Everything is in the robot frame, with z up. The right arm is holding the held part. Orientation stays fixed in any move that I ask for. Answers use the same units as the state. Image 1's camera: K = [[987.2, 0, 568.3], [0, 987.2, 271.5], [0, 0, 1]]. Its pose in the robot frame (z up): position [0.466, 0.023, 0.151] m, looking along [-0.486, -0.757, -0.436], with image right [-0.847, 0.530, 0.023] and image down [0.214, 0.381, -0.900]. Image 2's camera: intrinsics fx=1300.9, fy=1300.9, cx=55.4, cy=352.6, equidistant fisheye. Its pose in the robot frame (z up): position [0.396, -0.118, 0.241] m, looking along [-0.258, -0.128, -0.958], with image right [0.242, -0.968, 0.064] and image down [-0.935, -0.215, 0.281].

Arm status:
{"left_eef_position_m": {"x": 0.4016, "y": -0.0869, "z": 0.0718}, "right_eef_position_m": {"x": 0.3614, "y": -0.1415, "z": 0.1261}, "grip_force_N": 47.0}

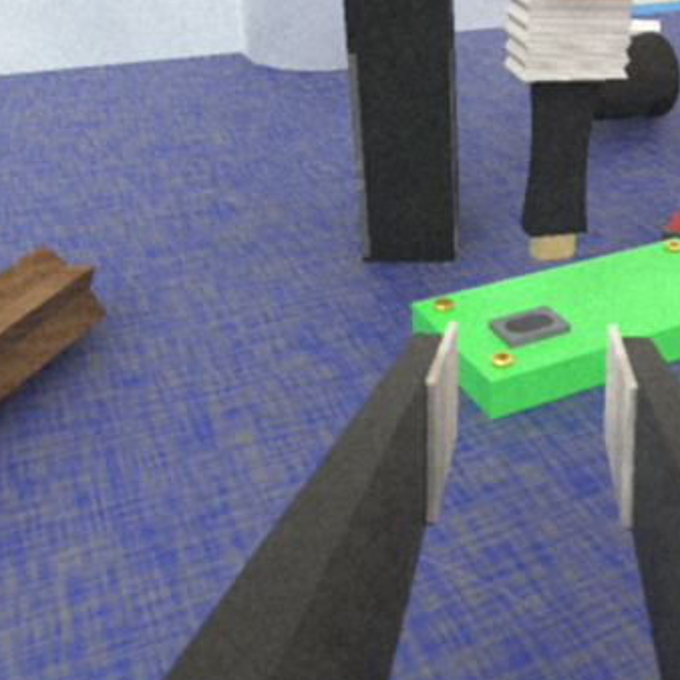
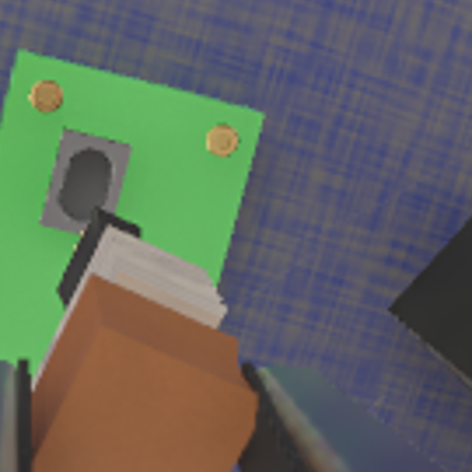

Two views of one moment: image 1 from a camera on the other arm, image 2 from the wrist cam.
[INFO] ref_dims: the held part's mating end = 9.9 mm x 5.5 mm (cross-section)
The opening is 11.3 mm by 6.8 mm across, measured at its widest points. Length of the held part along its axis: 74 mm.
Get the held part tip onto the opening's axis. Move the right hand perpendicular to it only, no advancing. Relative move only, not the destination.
{"x": 0.0065, "y": 0.0018, "z": 0.0000}
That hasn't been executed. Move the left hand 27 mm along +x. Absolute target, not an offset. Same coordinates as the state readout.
{"x": 0.4286, "y": -0.0869, "z": 0.0718}
